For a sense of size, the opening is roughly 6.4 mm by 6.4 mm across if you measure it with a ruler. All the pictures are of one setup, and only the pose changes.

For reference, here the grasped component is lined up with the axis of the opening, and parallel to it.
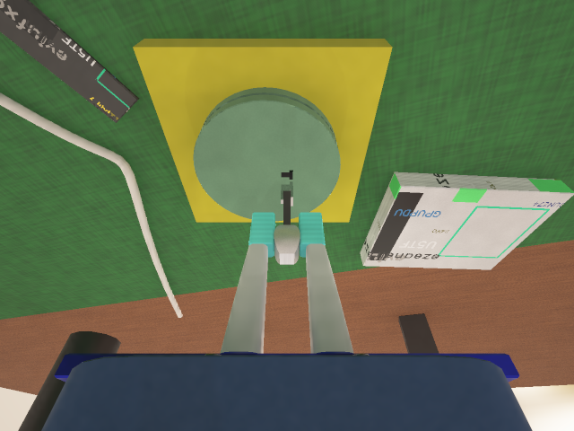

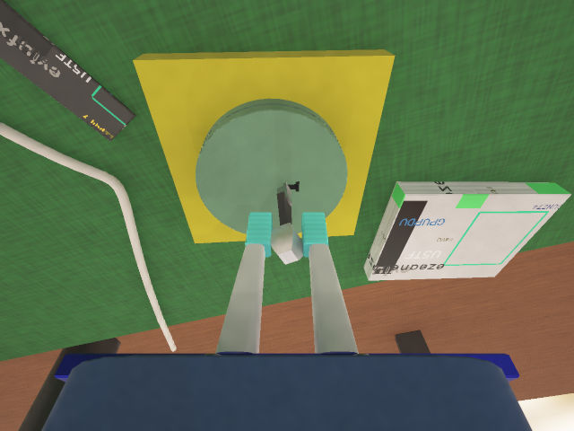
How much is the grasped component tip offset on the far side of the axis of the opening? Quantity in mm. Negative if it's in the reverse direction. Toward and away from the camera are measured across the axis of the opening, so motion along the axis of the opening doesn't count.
-0.7
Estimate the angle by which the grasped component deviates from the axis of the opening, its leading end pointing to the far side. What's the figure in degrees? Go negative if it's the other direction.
-2
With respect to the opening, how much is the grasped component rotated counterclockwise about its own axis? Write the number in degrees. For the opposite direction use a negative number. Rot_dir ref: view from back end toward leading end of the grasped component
+24
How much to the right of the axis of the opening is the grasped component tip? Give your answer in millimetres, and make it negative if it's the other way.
-5.1
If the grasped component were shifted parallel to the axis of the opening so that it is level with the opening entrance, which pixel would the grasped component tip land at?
(283, 187)
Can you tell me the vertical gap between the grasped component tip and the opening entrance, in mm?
1.1 mm

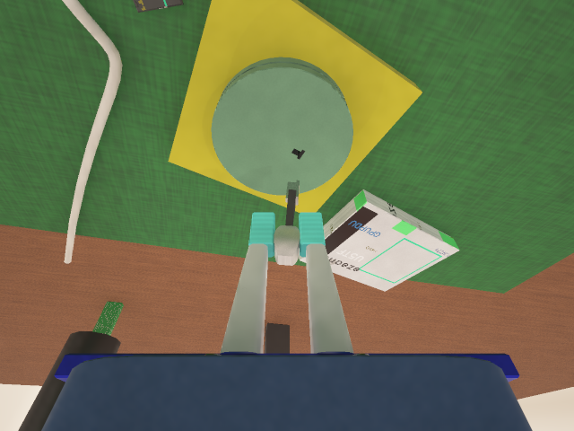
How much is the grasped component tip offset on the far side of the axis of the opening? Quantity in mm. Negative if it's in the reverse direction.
+1.8
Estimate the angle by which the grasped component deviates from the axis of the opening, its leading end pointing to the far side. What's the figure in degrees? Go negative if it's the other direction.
-3
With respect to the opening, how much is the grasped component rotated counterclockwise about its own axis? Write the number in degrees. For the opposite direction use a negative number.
+29
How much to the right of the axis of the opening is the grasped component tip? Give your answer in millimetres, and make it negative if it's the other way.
-2.7
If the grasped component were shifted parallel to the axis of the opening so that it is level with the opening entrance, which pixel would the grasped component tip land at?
(292, 155)
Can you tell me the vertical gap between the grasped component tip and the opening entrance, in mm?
25.0 mm

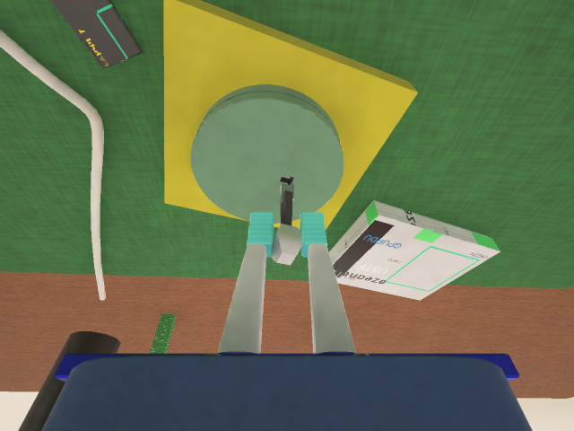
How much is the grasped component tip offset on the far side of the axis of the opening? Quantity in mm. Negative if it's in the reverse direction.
-0.2
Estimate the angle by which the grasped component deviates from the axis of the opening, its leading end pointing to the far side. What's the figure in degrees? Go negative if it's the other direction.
0
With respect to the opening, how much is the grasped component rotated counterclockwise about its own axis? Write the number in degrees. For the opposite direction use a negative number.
0
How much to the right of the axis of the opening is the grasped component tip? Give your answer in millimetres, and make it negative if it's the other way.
0.0
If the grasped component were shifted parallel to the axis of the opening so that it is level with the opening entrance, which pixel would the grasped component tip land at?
(286, 180)
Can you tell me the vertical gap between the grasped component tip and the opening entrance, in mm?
4.8 mm

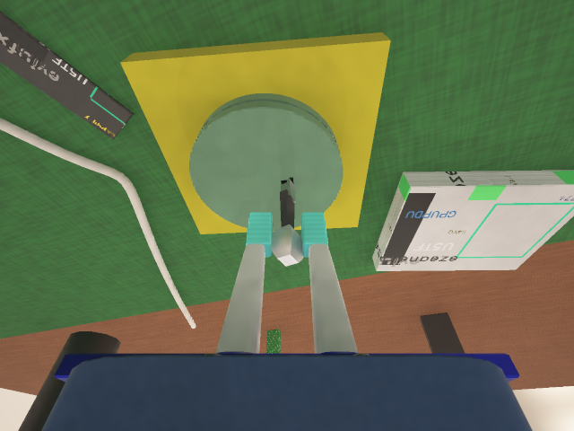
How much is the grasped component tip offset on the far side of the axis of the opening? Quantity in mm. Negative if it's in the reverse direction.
0.0
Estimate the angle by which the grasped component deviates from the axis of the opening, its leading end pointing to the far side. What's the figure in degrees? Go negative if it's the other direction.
-4
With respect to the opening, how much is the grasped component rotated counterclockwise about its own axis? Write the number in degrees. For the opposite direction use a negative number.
+24
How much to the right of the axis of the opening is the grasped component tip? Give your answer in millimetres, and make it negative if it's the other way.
0.0
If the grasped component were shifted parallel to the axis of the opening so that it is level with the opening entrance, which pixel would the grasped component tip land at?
(287, 182)
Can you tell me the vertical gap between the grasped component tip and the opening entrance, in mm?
1.4 mm

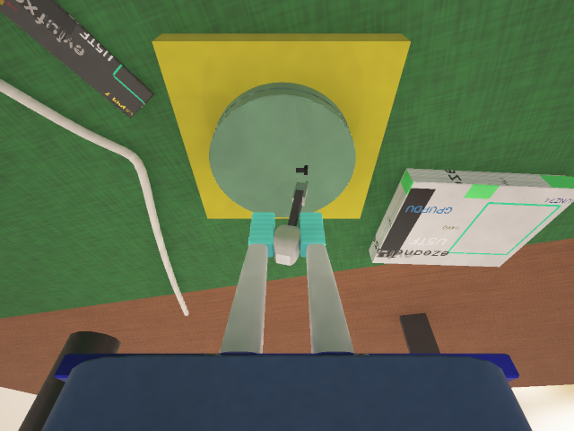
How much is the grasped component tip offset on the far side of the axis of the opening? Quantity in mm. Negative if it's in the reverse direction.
0.0
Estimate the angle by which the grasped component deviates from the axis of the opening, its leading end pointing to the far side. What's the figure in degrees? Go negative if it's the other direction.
-3
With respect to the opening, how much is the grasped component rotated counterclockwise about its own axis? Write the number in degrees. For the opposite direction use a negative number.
0
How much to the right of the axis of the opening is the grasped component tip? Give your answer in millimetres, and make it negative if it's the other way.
-0.1
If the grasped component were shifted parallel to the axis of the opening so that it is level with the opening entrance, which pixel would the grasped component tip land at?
(301, 170)
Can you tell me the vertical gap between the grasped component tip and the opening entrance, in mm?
12.0 mm

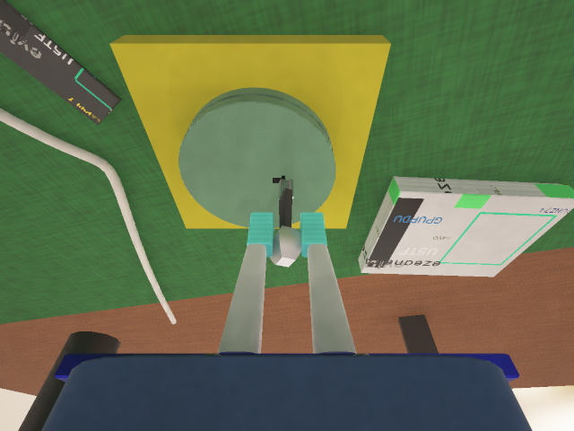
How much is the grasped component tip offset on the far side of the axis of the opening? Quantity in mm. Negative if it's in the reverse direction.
+0.2
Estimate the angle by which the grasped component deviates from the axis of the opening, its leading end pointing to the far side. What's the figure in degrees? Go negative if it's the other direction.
-7
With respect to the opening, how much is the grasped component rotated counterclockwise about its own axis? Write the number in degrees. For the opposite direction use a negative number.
-23
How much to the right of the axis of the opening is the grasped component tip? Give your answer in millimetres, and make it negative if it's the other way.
+3.2
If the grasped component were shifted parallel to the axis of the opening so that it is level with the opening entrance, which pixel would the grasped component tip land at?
(285, 181)
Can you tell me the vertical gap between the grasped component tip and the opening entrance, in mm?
0.6 mm

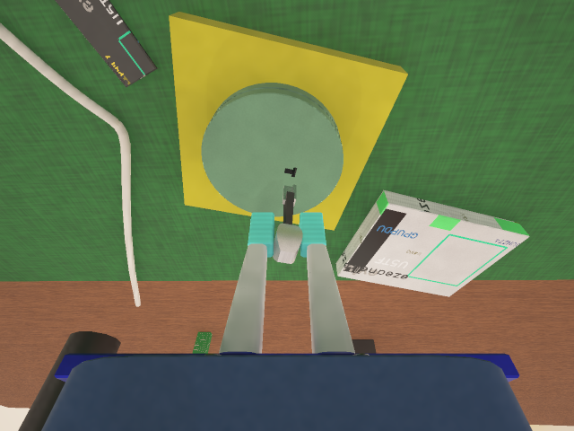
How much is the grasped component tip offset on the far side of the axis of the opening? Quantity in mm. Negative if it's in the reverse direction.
0.0
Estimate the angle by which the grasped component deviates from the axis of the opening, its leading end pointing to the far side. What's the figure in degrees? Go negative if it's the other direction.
0
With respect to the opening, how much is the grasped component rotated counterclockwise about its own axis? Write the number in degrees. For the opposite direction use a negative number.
0
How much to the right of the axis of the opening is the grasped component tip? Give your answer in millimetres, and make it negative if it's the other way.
0.0
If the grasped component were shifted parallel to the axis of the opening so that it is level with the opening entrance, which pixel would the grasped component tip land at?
(290, 171)
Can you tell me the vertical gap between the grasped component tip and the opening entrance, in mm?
15.0 mm
